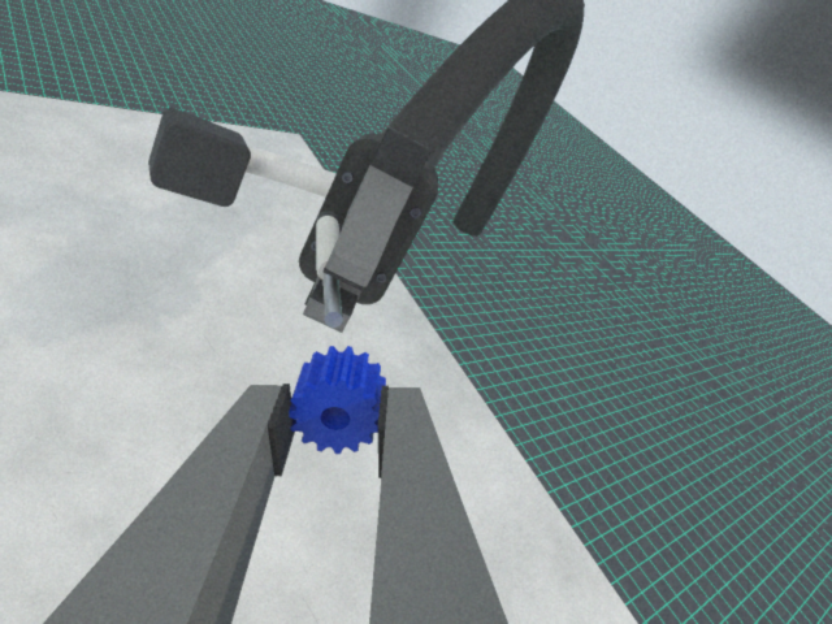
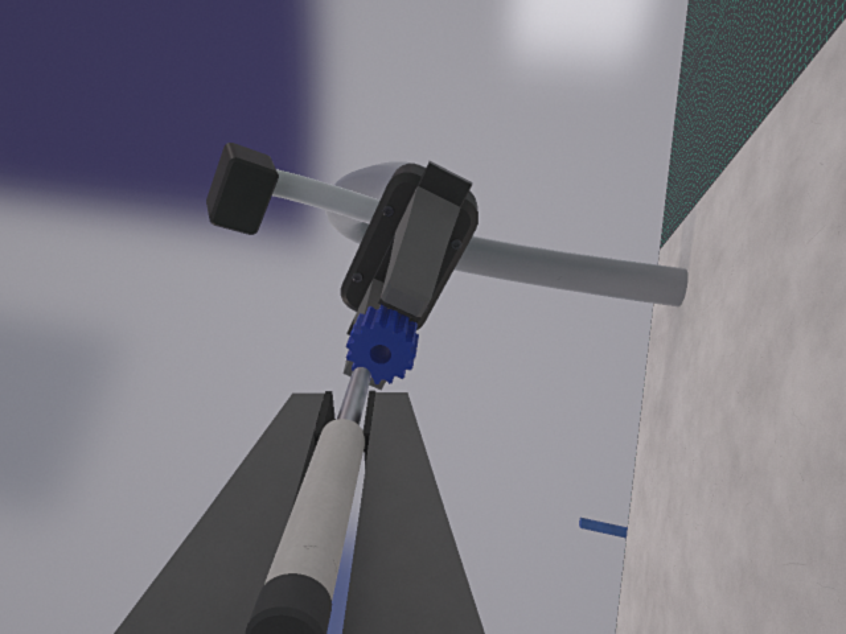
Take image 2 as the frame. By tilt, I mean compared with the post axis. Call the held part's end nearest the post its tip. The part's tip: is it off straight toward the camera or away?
Away, by 10°.
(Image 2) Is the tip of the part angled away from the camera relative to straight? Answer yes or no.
yes
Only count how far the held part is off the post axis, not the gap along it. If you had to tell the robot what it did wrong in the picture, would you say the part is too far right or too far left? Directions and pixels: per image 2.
I'd say it's too far right.
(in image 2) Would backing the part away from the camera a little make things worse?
Yes
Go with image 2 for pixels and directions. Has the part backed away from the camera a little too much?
Yes
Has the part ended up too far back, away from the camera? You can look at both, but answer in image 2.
Yes
